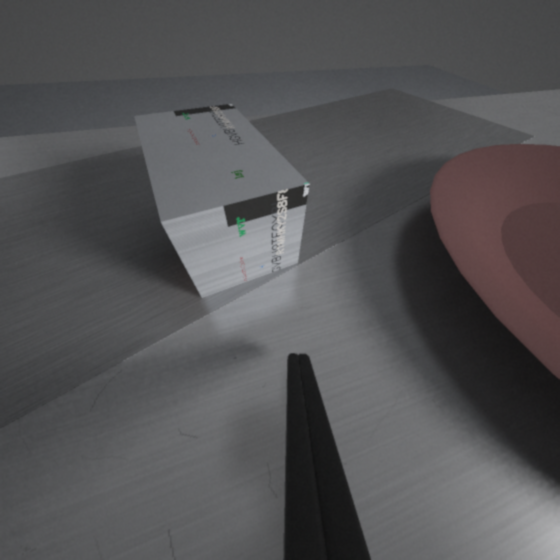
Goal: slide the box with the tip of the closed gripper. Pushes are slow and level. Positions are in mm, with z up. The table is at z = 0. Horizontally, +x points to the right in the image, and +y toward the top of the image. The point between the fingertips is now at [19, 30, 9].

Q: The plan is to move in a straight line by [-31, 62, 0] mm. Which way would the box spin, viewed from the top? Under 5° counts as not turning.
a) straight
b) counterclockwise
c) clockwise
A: a
